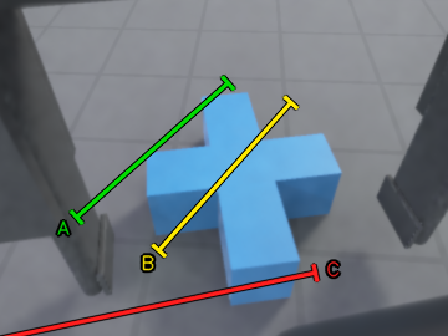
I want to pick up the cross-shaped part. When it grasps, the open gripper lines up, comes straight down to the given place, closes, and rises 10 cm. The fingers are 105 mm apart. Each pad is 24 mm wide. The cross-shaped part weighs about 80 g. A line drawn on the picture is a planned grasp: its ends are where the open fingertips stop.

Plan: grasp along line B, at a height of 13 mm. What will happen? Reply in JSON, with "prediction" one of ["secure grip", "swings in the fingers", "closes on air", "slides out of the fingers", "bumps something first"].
{"prediction": "secure grip"}
